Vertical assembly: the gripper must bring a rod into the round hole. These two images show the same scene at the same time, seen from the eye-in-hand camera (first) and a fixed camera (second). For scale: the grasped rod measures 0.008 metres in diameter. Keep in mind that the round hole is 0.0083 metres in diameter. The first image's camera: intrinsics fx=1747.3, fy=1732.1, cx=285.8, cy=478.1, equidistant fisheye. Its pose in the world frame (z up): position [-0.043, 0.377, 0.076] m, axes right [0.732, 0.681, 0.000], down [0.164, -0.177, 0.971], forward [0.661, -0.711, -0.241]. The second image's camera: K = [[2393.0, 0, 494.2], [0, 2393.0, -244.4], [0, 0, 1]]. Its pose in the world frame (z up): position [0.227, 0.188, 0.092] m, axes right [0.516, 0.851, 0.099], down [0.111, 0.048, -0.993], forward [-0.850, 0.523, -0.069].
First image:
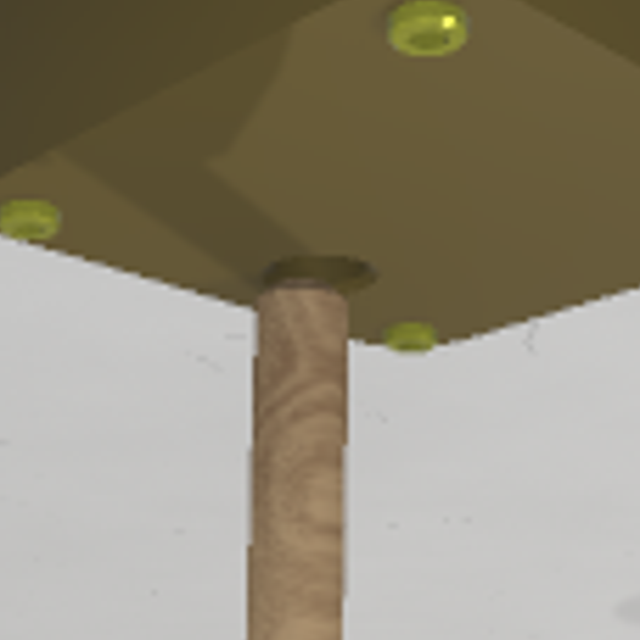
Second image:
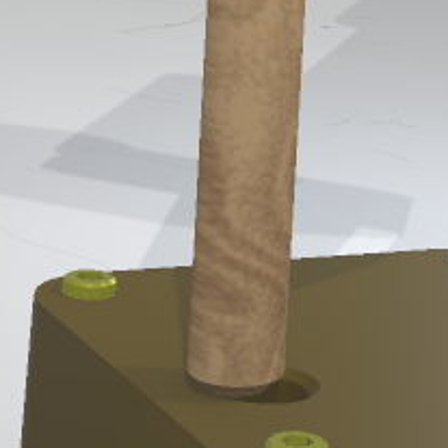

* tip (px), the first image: (302, 288)
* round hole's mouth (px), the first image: (319, 276)
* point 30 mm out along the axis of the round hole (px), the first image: (321, 626)
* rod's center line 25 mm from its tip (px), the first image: (295, 576)
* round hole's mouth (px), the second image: (260, 382)
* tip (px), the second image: (234, 384)
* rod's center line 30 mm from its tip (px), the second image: (254, 27)
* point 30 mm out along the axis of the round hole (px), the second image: (294, 27)
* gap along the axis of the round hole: 0.3 mm
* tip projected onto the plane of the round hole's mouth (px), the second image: (234, 388)
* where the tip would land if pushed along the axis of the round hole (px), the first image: (302, 285)

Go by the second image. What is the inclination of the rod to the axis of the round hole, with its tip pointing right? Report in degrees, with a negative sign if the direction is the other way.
2

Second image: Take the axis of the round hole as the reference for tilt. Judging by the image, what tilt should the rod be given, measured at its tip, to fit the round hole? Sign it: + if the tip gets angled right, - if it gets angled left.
-2°

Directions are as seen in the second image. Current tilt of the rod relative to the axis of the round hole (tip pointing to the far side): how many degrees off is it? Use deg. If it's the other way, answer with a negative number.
2

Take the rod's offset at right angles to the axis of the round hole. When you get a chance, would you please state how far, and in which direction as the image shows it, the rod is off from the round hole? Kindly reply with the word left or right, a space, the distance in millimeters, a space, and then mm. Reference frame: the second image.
left 2.1 mm

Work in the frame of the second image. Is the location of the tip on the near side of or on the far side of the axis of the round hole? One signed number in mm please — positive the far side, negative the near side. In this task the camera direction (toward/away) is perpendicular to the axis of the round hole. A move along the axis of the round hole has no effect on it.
-1.7

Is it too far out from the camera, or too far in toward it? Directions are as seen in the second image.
Too far in toward the camera, 1.7 mm.
